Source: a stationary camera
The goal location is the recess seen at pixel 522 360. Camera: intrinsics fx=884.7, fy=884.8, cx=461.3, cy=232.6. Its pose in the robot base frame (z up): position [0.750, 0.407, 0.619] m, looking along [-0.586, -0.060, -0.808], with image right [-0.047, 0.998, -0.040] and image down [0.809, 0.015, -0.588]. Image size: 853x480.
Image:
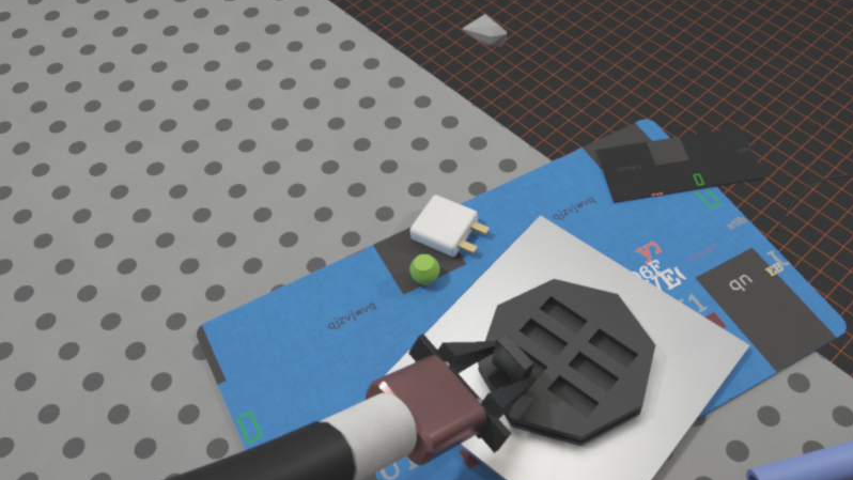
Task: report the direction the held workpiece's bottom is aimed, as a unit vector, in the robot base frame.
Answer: [-0.06, -0.10, -0.99]
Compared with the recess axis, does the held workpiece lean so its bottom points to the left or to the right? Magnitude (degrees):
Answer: Left, 6°
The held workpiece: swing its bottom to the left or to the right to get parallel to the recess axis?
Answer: Right
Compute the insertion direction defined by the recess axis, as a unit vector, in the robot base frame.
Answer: [0.00, 0.00, -1.00]
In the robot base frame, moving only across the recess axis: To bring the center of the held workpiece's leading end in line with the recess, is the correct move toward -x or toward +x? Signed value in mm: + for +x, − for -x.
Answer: -13.1
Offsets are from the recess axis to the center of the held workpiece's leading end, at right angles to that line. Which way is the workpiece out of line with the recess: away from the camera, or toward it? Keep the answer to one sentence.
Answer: It is out of line toward the camera.
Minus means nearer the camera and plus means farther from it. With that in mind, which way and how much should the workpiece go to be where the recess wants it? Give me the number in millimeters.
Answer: +13.2 mm
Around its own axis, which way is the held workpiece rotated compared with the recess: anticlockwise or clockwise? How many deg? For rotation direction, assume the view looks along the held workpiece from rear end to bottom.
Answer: Clockwise, 10°
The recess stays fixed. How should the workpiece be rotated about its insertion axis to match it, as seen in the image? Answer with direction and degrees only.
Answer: counterclockwise 10 degrees
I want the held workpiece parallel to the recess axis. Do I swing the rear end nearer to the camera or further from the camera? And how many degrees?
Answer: Further, 4°
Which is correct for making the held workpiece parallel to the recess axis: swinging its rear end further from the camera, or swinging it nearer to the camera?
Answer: Further
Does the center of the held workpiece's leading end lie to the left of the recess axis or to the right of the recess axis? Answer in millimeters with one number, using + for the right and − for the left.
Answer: -9.6
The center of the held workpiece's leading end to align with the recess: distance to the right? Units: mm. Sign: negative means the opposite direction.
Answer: 9.6
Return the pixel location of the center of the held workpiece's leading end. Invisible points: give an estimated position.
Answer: [509, 373]
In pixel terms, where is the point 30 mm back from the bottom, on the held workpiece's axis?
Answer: [513, 357]
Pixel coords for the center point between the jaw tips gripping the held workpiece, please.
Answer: [517, 362]
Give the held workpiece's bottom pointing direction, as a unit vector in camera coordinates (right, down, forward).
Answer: [-0.05, 0.53, 0.84]
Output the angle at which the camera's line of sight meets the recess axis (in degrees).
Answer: 28°
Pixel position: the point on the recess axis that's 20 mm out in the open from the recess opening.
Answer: [523, 347]
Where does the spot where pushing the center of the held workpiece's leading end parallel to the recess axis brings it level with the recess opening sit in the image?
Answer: [509, 375]
